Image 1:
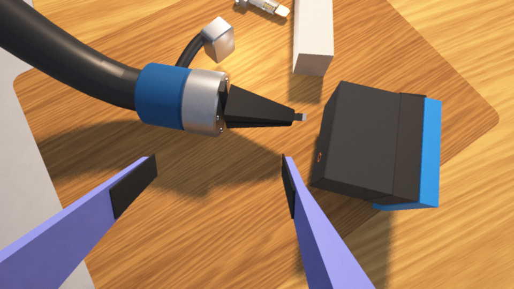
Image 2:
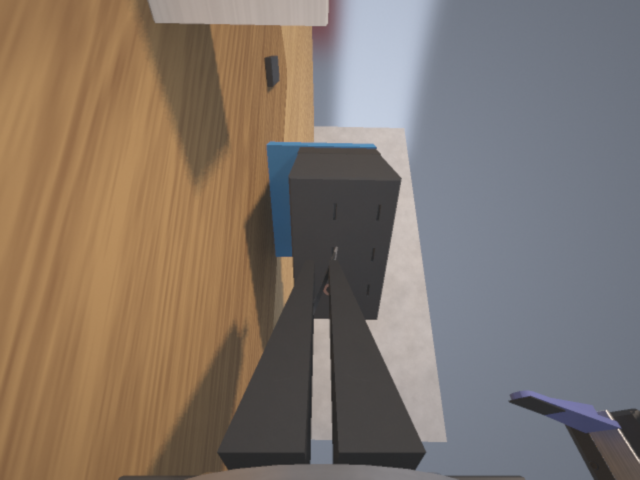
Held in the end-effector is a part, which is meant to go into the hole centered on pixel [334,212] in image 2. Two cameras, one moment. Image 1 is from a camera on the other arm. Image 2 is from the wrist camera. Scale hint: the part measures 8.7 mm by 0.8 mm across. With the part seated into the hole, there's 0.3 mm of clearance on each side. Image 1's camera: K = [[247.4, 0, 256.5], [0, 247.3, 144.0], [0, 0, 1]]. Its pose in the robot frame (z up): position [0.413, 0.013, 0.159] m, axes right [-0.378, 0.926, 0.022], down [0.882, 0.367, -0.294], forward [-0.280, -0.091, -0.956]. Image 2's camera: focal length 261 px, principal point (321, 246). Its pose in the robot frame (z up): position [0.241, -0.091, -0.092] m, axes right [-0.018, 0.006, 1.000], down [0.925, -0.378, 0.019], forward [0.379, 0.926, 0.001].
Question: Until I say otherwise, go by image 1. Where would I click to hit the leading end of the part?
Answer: (306, 117)
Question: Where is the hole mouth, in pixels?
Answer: (327, 111)
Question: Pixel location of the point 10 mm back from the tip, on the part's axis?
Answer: (296, 116)
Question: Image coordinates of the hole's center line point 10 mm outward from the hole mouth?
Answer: (318, 109)
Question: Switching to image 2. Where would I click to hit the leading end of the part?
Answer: (335, 253)
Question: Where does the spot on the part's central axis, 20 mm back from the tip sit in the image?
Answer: (324, 281)
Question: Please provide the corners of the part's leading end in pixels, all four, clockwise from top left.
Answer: (336, 246), (337, 247), (335, 260), (334, 260)
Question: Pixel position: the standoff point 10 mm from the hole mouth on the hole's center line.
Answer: (335, 220)
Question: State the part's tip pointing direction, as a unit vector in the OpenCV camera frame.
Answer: [0.29, -0.57, 0.77]
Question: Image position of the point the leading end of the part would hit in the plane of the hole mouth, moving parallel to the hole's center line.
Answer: (334, 233)
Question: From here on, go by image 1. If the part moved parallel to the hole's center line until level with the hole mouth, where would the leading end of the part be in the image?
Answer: (325, 121)
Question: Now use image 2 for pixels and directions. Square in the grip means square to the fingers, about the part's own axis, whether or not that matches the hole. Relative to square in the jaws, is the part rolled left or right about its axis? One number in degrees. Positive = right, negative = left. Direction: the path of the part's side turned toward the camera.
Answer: 5
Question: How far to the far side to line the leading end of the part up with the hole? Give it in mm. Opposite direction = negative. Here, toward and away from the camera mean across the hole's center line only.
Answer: -12.9
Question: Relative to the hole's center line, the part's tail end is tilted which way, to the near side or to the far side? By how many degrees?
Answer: 4° to the far side
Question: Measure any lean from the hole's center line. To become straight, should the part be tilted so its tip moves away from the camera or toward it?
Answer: It should be tilted so its tip moves away from the camera.
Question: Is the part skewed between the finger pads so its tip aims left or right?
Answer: right
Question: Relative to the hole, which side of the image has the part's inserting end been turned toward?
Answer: Right
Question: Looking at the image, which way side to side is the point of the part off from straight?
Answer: Right
